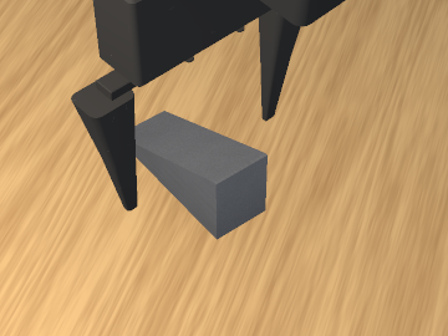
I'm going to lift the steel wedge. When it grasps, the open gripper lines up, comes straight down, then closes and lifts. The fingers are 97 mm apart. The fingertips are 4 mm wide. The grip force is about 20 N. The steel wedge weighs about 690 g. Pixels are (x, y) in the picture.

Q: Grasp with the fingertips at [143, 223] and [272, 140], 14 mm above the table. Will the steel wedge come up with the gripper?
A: Yes.
